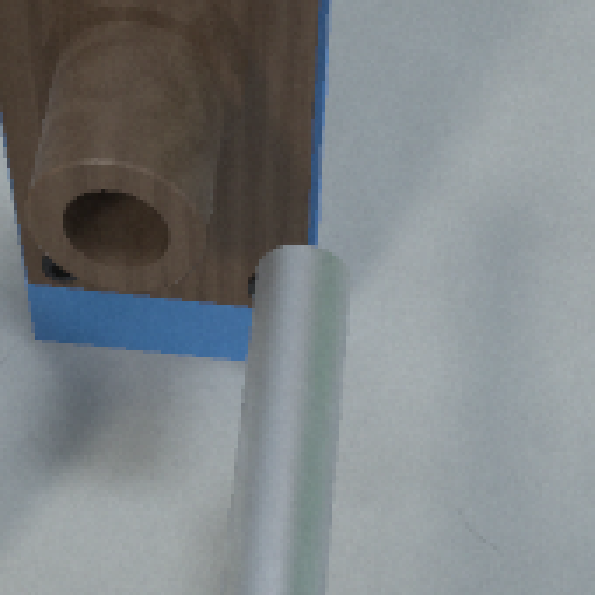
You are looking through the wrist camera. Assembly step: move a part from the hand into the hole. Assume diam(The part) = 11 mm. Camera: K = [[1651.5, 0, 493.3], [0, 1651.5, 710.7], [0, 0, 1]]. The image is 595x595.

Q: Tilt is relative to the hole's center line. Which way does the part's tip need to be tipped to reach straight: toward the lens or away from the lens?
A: Away from the lens, by 4°.
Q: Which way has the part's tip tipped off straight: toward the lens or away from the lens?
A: Toward the lens, by 4°.
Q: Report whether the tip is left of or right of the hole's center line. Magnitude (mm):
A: right, 22.0 mm
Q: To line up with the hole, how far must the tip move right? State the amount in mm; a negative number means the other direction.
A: -22.0
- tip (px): [304, 276]
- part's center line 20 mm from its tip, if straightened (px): [291, 410]
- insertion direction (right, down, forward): [0.02, -0.87, 0.49]
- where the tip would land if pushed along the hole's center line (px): [306, 257]
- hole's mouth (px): [116, 230]
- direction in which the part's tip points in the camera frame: [0.03, -0.90, 0.43]
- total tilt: 4°
